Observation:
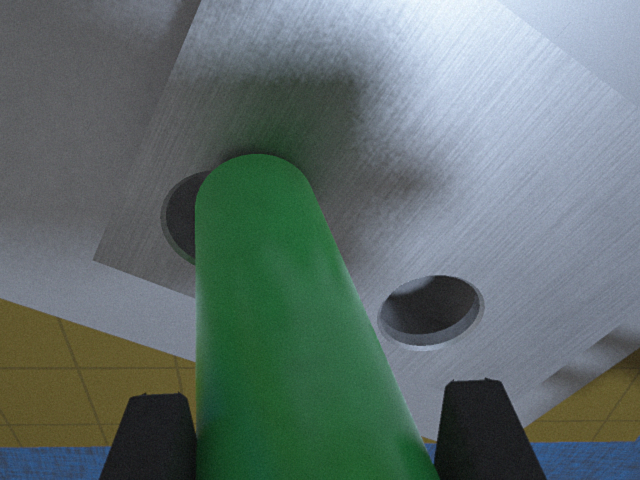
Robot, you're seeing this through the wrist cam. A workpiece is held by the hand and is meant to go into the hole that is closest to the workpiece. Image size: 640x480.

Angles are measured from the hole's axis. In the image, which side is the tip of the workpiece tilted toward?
Left
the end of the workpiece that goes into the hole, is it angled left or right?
left
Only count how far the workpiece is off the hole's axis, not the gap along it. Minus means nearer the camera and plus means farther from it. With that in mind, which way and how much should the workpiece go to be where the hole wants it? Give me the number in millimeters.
+7.0 mm
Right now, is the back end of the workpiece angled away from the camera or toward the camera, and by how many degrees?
Toward the camera, 6 degrees
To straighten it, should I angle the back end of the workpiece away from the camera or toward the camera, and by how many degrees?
Away from the camera, 6 degrees
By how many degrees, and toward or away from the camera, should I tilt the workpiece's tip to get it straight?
6 degrees, toward the camera.
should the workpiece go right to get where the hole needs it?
no
